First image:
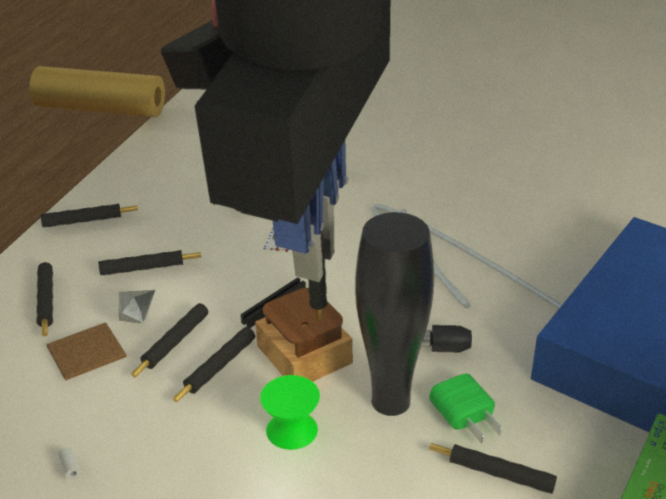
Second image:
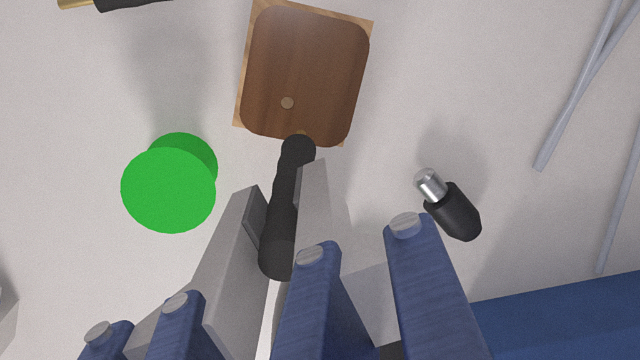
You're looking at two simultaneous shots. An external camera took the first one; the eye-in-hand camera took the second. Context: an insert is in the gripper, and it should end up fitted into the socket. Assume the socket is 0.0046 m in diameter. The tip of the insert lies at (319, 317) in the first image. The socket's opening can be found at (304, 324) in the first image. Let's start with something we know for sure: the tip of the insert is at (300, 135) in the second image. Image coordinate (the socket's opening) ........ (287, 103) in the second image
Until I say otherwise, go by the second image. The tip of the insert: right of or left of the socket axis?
Right

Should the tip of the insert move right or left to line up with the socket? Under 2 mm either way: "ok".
Left

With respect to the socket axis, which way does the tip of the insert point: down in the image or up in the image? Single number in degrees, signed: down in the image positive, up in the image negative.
-5

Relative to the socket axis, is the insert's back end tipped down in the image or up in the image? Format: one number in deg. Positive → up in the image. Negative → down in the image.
-5

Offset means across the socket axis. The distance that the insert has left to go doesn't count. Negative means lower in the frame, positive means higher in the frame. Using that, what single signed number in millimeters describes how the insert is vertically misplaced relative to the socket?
-9.1 mm

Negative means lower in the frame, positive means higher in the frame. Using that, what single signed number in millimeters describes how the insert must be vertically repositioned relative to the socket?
+9.1 mm

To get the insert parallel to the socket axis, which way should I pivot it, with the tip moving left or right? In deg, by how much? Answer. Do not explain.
Left, 7°

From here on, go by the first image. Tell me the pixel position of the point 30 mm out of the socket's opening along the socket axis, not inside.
(303, 286)

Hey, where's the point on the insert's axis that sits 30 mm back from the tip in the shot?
(317, 284)

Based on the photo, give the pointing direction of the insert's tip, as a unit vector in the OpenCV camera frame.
[0.03, 0.69, 0.72]

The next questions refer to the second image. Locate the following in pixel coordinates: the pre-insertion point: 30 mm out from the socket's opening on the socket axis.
(291, 123)

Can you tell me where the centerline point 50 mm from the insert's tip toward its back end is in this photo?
(290, 207)

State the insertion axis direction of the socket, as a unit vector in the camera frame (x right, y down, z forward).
[-0.10, -0.34, 0.93]

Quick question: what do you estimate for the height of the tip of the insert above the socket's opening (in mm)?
8.6 mm

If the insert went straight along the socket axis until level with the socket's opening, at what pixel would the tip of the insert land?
(299, 128)

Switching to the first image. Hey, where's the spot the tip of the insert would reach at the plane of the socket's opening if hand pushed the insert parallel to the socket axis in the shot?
(319, 327)
